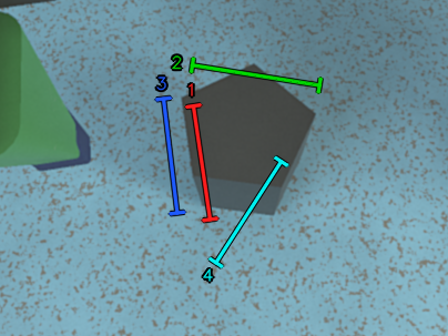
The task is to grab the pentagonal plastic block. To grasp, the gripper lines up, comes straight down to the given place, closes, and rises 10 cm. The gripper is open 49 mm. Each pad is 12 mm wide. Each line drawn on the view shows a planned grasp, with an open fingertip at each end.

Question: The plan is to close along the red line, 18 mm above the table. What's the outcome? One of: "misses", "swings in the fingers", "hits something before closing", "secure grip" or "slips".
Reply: secure grip
